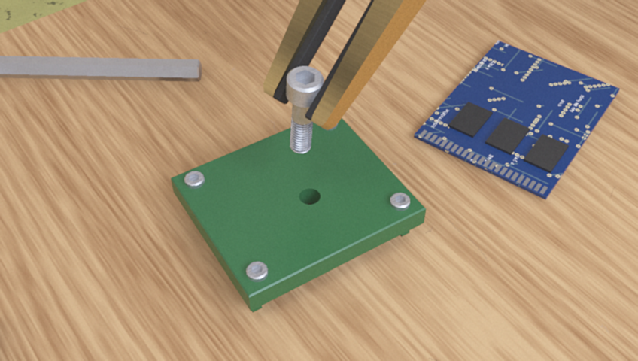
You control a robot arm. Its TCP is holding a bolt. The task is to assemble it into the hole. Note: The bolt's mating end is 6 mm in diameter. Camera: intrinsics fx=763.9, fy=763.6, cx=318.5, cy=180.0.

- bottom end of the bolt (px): (300, 146)
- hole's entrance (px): (309, 196)
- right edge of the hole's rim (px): (320, 196)
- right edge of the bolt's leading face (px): (310, 146)
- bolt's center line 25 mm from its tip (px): (305, 80)
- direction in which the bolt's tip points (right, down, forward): [-0.07, 0.62, 0.78]
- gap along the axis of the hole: 19.4 mm
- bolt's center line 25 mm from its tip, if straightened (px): (298, 76)
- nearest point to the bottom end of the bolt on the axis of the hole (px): (309, 150)
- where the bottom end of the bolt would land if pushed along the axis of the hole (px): (301, 192)
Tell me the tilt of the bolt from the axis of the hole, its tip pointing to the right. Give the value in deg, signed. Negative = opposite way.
-4
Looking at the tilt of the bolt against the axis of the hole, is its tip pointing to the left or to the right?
left
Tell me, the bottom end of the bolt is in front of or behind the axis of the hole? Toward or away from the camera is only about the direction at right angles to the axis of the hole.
behind
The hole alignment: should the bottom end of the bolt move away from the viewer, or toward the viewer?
toward
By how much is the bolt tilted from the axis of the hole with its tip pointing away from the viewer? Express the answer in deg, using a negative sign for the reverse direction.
4
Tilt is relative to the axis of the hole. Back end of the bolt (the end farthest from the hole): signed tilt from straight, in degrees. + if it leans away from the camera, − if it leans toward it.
-4°
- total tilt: 5°
